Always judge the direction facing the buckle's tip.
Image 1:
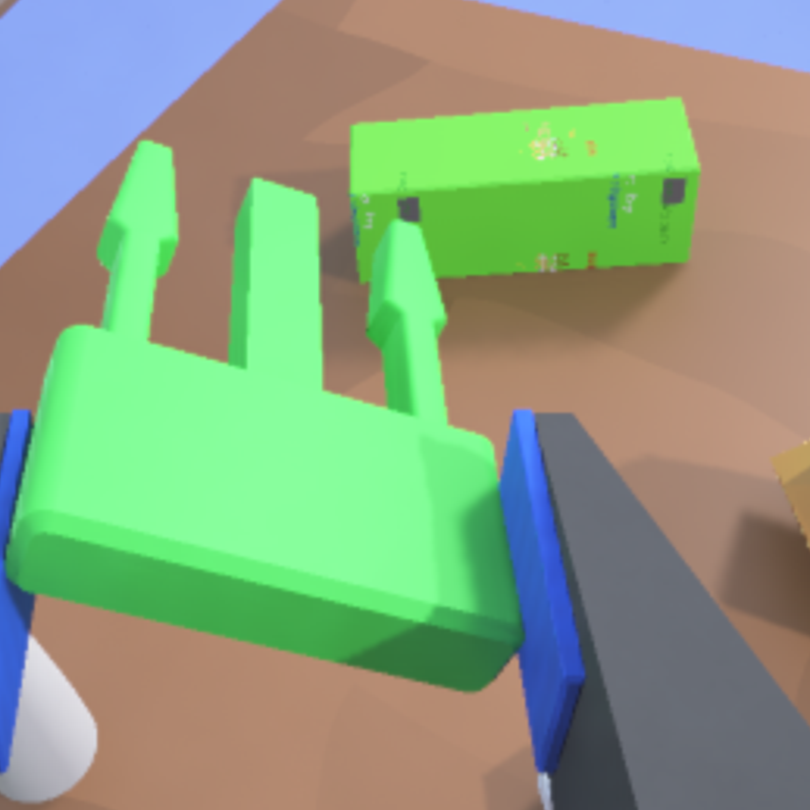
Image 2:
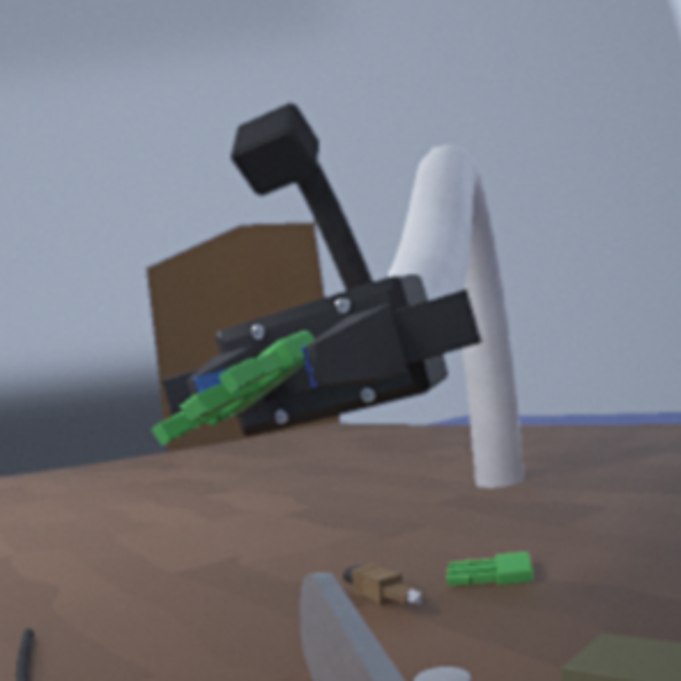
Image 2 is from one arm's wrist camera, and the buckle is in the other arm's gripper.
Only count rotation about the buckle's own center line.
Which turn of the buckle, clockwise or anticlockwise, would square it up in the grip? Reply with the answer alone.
clockwise

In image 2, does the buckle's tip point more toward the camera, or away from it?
toward
